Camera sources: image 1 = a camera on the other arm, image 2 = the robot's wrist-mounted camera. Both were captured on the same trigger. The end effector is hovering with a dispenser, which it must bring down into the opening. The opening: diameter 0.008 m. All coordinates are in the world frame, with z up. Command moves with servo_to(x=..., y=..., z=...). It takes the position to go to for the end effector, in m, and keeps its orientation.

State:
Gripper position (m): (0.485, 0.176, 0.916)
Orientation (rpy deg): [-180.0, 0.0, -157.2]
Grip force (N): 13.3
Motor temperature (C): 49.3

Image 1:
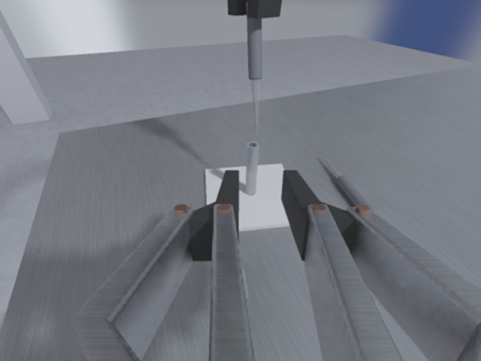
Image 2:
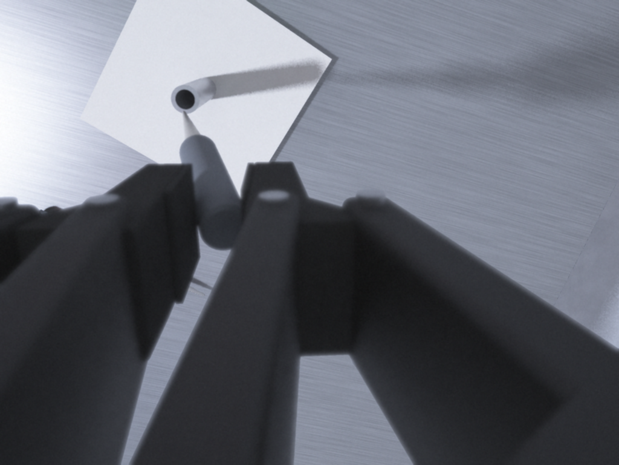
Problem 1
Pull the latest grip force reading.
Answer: 13.3 N
